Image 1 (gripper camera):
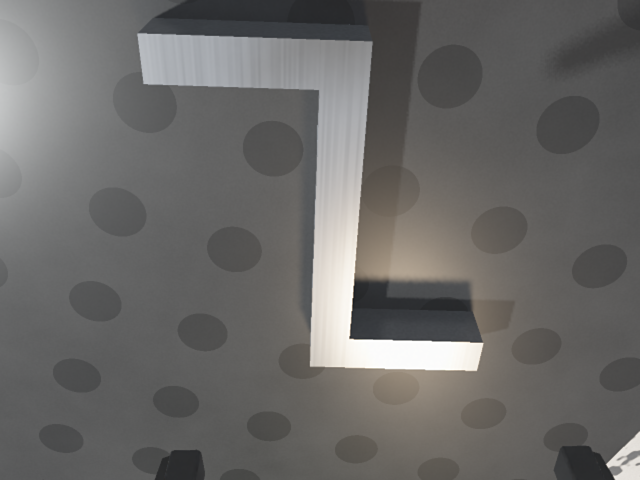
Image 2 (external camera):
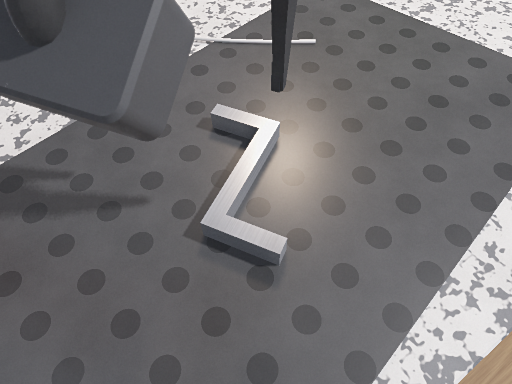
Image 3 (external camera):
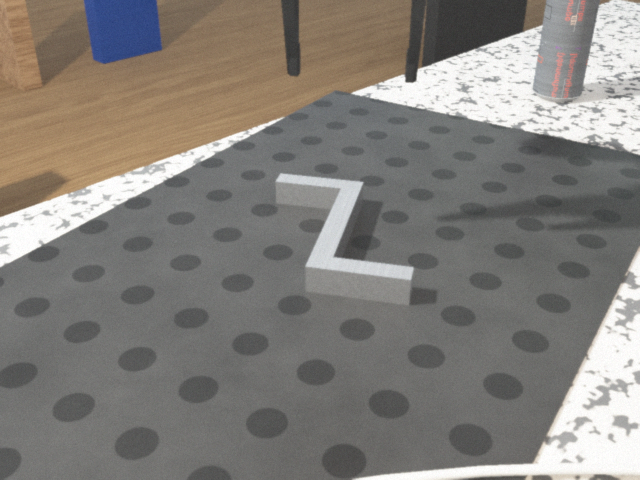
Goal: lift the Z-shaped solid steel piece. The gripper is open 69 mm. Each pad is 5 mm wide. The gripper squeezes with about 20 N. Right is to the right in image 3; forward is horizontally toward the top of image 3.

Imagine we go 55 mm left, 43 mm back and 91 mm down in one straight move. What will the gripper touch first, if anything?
Nothing
